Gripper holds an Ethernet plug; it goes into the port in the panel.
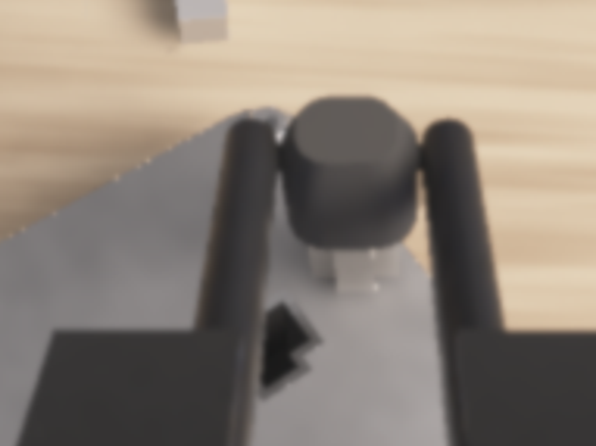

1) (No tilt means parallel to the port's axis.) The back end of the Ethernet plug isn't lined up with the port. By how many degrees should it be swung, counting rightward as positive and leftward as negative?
+2°
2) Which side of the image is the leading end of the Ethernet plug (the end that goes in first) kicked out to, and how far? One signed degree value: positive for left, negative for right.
-2°
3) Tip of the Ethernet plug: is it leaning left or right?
Right.
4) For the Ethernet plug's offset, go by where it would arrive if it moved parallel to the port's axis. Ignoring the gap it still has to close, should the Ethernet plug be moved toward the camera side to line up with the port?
Yes
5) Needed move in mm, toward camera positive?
11.7 mm
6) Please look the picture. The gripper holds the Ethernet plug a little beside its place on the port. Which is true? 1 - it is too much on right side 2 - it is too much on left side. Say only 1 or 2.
1
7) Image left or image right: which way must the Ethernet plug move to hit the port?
Image left
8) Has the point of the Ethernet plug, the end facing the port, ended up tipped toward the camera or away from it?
Away from it
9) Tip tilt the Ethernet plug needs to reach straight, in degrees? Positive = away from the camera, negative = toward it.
-4°
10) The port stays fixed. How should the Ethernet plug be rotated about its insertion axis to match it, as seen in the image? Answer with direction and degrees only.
counterclockwise 35 degrees
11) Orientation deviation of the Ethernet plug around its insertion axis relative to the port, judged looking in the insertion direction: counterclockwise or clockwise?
clockwise
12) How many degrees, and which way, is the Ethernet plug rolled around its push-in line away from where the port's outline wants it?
35° clockwise.
